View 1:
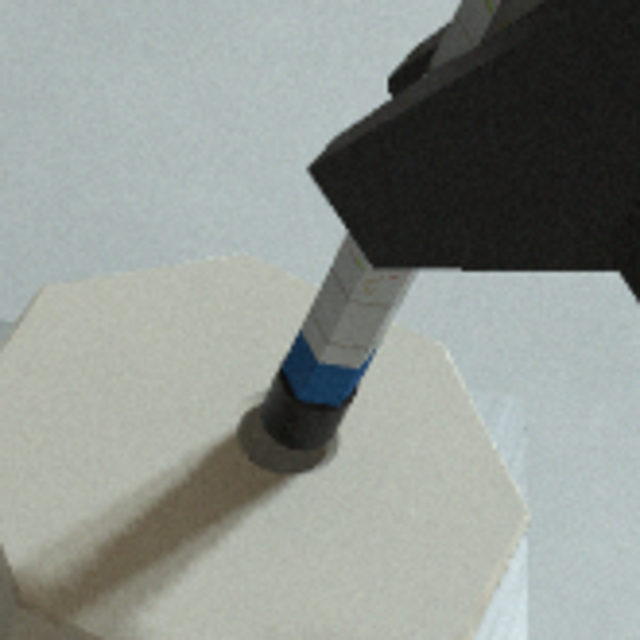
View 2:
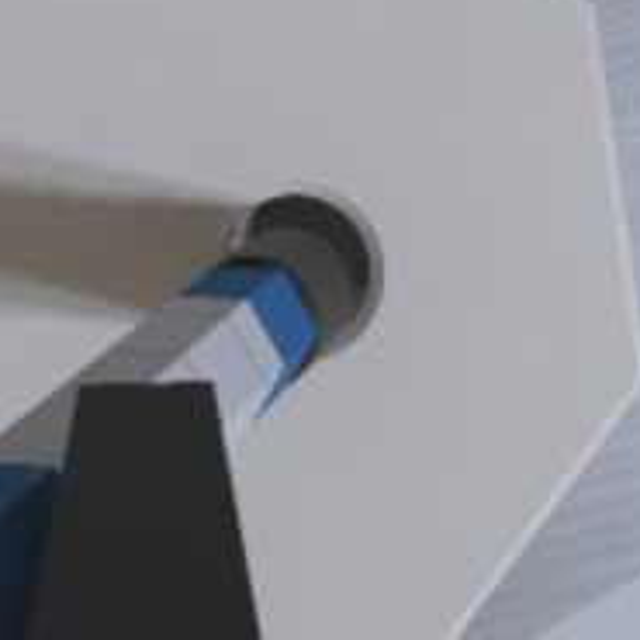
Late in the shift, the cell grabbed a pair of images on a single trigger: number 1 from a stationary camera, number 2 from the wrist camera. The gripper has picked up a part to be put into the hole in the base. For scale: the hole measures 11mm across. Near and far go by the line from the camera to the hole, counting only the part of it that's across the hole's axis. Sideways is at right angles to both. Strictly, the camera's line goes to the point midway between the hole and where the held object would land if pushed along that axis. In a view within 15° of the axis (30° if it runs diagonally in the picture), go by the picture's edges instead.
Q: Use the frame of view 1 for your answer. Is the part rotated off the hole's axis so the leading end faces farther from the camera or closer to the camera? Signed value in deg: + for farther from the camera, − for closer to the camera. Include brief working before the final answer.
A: Leading end at (297, 420)
50 mm back along its center line: (408, 202)
If it were straight, that would be at (410, 134)
The difference has a component of 59.2 px closer to the camera
At about 6.65 px/mm, that's 59.2 / 6.65 = 8.9 mm
Its rear end leans asin(8.9 / 50) = 10° that way, so its leading end points farther from the camera
Final answer: 10
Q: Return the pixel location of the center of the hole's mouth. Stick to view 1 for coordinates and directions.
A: (284, 432)
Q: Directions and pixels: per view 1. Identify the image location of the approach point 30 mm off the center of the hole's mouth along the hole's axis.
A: (348, 268)
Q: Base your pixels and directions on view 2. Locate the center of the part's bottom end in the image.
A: (290, 290)
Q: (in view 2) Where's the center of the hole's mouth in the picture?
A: (293, 272)
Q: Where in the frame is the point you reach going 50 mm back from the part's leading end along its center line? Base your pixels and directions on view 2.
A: (57, 504)
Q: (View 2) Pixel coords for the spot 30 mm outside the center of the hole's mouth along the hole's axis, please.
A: (254, 331)
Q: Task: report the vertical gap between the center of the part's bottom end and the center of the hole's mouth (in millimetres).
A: 3.1 mm
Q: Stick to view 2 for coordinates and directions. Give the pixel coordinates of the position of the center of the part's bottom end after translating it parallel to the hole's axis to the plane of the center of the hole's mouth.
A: (293, 284)
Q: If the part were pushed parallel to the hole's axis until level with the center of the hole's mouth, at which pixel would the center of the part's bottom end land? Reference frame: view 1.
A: (291, 436)
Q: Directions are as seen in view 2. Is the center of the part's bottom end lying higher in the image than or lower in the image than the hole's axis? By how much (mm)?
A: lower, 0.9 mm
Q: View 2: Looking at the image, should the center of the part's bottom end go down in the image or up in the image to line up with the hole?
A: up
